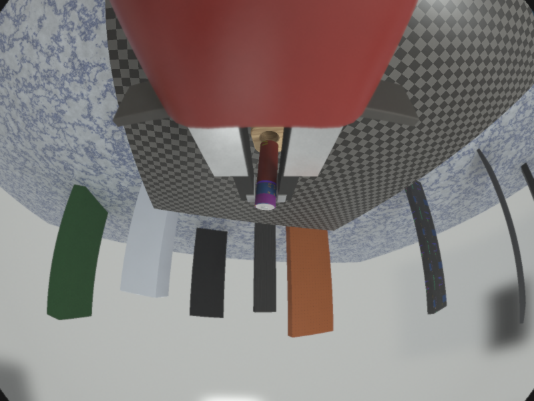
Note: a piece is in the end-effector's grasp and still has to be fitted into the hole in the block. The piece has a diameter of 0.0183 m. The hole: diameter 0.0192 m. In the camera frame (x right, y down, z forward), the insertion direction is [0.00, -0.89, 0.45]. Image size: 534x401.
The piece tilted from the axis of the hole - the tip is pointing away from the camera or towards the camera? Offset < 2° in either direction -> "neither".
Towards
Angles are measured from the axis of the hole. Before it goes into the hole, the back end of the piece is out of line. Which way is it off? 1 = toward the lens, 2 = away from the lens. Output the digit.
2
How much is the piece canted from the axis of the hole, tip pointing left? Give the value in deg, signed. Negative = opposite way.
-4
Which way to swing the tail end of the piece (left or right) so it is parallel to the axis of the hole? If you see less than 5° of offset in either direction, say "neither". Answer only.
neither
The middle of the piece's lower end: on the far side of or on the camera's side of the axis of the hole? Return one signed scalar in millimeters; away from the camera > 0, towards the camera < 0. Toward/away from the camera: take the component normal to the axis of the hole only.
4.5
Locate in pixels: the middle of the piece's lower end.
(269,145)
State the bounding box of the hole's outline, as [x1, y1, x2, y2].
[259, 131, 278, 144]
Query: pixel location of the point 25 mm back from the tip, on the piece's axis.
(267,166)
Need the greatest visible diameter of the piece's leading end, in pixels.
18
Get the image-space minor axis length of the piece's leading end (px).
11
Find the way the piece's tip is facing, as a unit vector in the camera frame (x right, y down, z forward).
[0.06, -0.93, 0.35]
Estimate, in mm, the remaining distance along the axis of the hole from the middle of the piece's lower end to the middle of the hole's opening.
5.8 mm
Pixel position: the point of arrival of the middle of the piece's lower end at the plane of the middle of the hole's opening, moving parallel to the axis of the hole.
(269,141)
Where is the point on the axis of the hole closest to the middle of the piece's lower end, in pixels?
(269,142)
